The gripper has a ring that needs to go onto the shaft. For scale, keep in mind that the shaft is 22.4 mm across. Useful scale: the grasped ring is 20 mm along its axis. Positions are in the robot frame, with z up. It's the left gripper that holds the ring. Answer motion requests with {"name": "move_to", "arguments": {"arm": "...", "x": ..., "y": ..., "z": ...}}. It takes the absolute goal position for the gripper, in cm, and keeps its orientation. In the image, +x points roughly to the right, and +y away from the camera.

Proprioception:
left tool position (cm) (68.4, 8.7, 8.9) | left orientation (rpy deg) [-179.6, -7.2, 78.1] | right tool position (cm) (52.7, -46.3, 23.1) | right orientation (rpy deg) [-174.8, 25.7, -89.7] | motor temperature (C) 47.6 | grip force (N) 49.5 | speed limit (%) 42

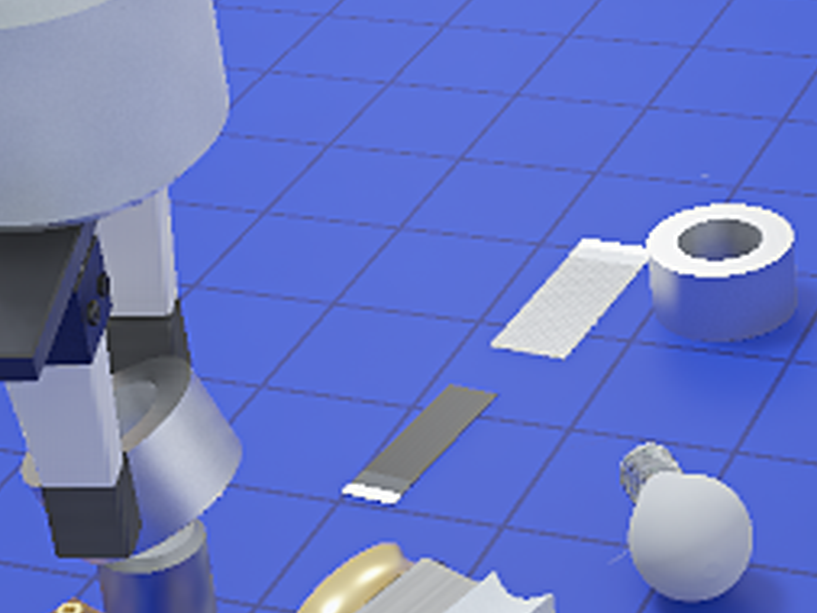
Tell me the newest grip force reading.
49.5 N
